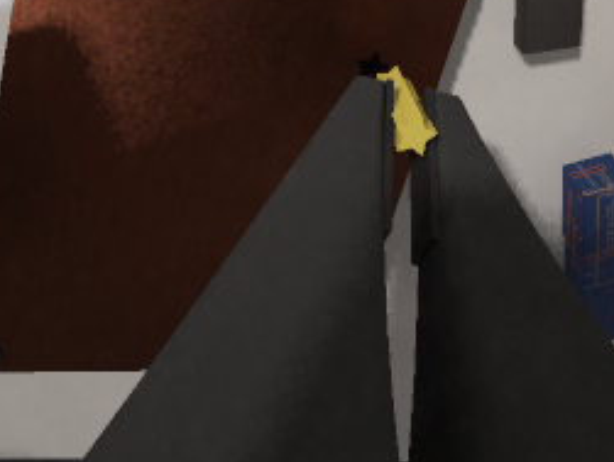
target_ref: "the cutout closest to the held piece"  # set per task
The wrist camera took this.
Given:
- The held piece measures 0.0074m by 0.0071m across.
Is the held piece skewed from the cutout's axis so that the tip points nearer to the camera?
no
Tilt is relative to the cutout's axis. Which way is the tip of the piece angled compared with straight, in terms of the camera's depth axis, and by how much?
Away from the camera, 8°
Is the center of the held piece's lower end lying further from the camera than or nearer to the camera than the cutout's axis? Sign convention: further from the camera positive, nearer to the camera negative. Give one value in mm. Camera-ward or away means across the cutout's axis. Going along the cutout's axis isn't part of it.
-0.9
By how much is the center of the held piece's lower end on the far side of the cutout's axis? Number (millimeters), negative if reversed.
-0.9
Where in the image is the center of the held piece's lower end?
(391,82)
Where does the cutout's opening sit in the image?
(372,68)
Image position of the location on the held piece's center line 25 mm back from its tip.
(413,131)
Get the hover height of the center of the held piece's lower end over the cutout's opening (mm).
10.7 mm
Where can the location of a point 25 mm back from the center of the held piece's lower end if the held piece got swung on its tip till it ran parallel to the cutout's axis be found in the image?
(420,147)
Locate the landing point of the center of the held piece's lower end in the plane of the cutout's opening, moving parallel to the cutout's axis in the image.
(381,61)
